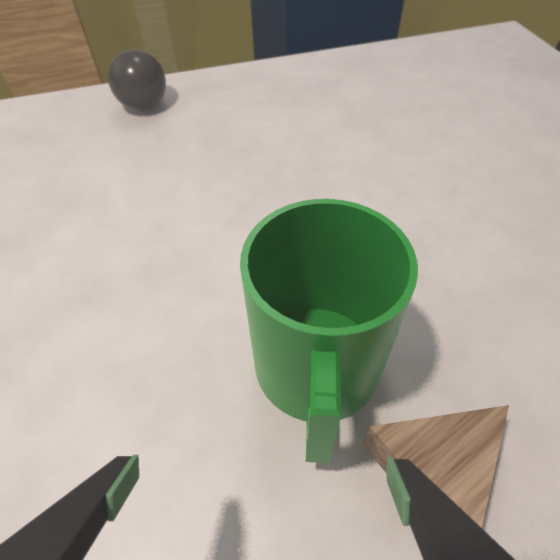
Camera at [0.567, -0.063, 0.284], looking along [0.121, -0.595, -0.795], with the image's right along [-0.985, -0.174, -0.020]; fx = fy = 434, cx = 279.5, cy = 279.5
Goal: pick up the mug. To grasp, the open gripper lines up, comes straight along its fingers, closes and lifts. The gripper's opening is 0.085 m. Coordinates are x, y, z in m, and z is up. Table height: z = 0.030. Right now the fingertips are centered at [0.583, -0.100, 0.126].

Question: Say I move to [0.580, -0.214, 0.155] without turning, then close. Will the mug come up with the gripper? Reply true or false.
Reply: false
